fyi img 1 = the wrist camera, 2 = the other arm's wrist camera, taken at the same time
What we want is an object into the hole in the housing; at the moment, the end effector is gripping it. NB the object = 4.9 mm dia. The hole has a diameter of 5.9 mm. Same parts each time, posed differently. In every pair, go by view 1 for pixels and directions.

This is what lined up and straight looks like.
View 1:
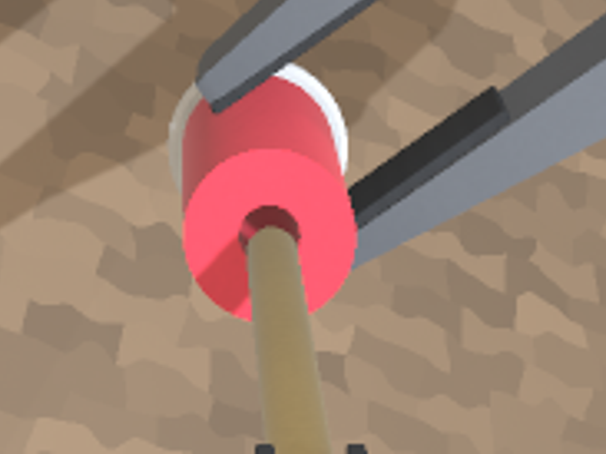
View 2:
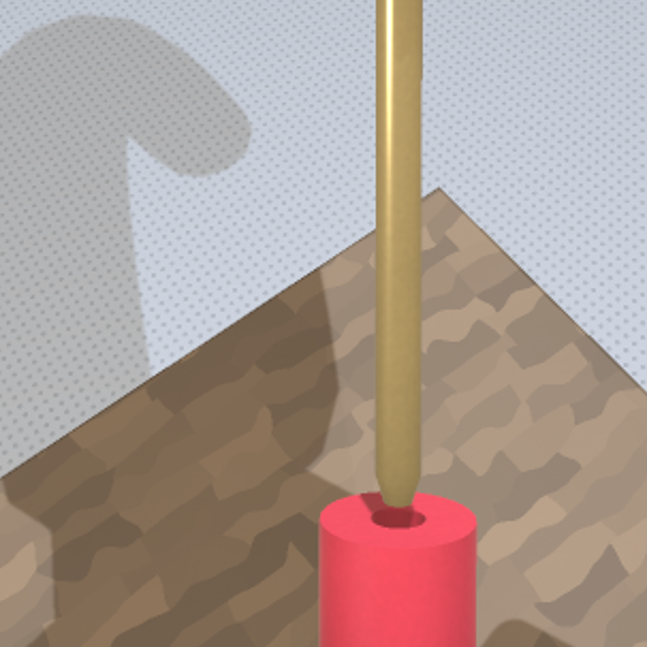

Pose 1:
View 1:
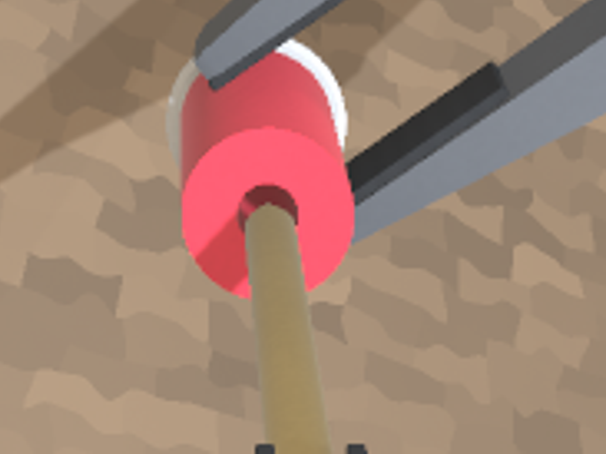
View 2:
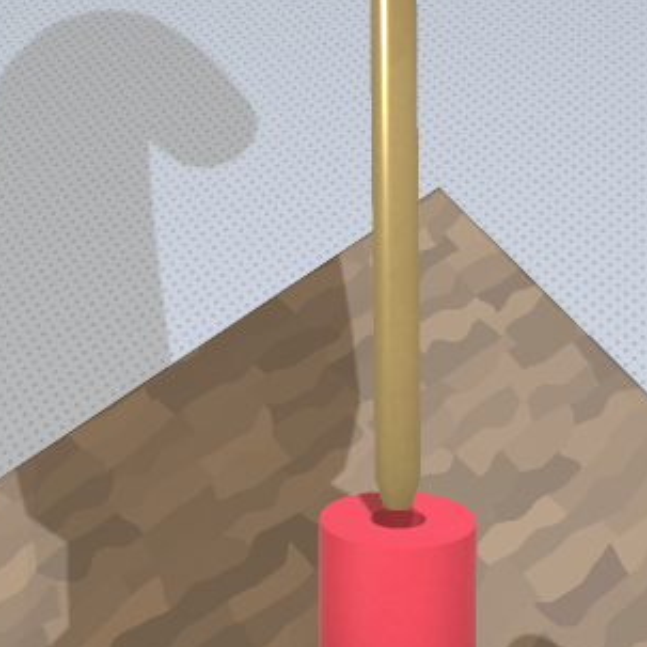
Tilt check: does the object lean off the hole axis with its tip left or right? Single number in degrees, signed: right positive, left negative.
0
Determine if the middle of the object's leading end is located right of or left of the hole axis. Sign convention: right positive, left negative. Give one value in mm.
0.0
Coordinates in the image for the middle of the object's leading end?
(268, 219)
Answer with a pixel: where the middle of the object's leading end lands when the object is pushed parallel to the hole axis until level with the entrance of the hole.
(268, 214)
